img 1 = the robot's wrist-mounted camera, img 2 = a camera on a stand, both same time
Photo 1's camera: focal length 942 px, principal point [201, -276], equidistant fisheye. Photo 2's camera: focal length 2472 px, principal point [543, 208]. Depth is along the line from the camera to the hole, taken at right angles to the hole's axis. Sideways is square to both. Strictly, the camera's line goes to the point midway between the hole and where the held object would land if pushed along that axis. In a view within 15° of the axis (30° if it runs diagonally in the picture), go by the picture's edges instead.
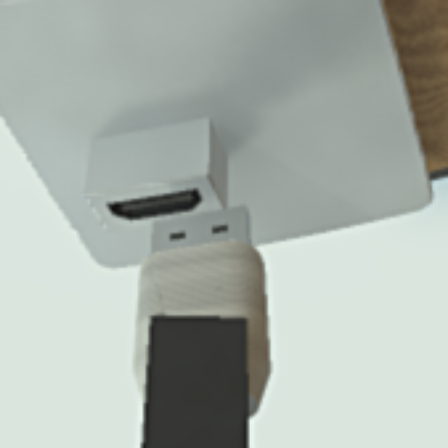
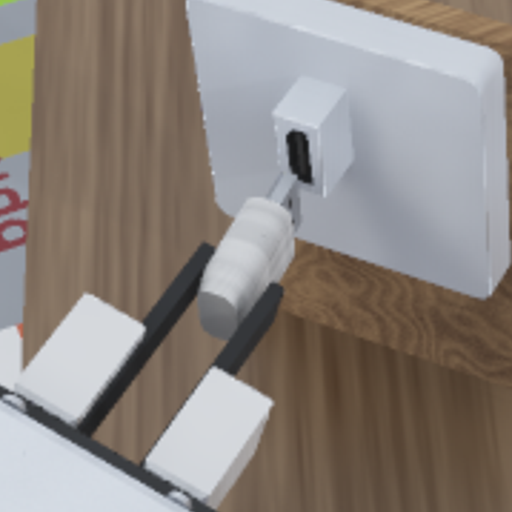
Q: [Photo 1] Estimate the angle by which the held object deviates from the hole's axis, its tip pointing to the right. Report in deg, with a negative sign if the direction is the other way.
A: 0
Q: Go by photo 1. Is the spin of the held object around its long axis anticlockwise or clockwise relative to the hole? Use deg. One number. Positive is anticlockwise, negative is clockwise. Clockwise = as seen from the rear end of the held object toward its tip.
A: -3
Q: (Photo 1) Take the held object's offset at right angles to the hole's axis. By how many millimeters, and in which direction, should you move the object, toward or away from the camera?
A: 2 mm away from the camera
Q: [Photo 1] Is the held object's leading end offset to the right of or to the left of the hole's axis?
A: right
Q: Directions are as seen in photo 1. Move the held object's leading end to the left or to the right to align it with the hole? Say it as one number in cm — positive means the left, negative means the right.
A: 0.7
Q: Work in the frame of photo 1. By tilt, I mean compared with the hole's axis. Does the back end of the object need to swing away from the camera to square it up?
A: Yes
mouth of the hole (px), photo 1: [156, 206]
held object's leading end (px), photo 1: [202, 221]
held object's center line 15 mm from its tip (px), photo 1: [202, 298]
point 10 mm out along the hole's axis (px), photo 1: [152, 257]
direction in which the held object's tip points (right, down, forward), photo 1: [0.01, -0.29, 0.96]
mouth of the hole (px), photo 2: [299, 156]
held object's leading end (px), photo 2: [289, 195]
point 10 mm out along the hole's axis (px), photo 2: [274, 188]
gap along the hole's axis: 0.4 cm
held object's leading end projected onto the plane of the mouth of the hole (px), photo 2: [300, 181]
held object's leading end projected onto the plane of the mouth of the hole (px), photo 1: [203, 200]
